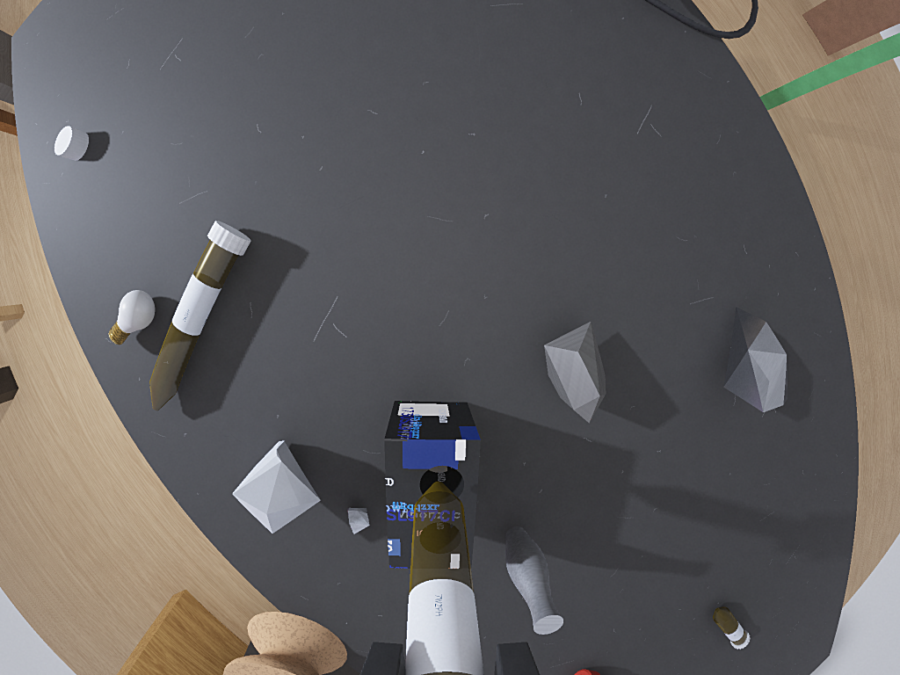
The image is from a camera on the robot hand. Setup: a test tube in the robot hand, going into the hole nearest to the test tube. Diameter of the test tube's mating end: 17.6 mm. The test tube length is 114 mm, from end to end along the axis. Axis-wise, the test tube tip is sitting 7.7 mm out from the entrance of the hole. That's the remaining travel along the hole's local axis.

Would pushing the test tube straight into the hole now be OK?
Not yet. Tilt the test tube's tail end 6 degrees closer to the camera, pivoting on its tip. Shift the test tube 1.5 mm right and 4.0 mm farther from the camera. Then slide it straight in.
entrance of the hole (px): (442, 485)
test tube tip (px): (438, 485)
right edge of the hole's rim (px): (464, 483)
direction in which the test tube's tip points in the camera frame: [-0.04, -0.23, 0.97]
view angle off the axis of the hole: 29 degrees
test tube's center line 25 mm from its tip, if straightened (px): (440, 521)
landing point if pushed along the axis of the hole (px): (437, 476)
